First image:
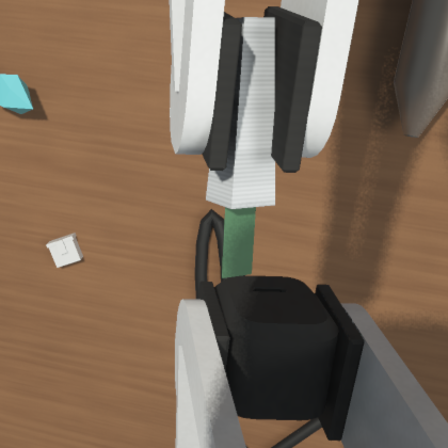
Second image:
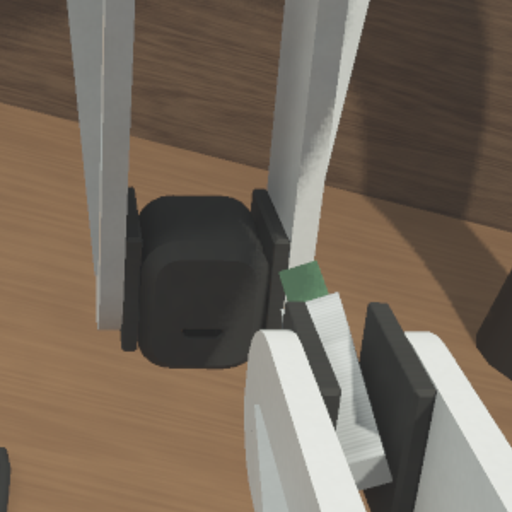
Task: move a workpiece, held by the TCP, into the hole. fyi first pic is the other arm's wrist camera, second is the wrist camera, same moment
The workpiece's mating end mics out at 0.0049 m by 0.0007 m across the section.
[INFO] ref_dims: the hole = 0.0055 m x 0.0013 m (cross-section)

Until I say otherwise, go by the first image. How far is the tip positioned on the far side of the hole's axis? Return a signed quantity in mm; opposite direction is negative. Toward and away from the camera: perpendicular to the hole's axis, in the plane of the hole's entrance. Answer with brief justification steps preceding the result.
The first image: tip at [235, 275], hole at [269, 289]
The second image: tip at [298, 267], hole at [202, 334]
Let g be the gap along the axis, d the offset away from the first image's camera, and s the offset to the right in the first image
s ≈ -5.1 mm
In the first image it looks 1.2 mm out along the axis: 0.91 g + 0.42 d + 0.01 s = 1.2
In the second image it looks 13.2 mm across the axis (right is positive): -0.47 d - 0.88 s = 13.2
Solving: g = 9.9 mm, d = -18.5 mm
=> -18.5
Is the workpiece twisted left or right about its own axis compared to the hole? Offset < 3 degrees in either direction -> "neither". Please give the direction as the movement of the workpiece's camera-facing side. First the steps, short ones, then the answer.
Across its tip, its midline runs from [220, 277] to [250, 273]
Matched to the hole, that would run from [218, 275] to [252, 275]
So it's rolled about 22° right
=> Right
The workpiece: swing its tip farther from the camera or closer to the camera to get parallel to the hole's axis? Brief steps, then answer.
If it were straight, the workpiece would be seen about 66° from end-on
It's seen about 72° from end-on
Its rear end leans 72 - 66 = 6° farther from the camera, so its tip points closer to the camera
=> Farther
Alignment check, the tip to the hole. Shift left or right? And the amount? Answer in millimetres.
Right, 5.1 mm
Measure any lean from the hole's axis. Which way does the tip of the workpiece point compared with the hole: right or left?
Right
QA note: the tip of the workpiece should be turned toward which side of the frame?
Left
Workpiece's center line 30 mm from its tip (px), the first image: [248, 50]
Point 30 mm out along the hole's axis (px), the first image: [292, 109]
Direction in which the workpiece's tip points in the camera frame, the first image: [0.00, 0.97, 0.25]
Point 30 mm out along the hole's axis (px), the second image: [230, 479]
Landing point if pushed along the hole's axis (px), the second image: [284, 230]
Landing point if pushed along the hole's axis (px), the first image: [228, 337]
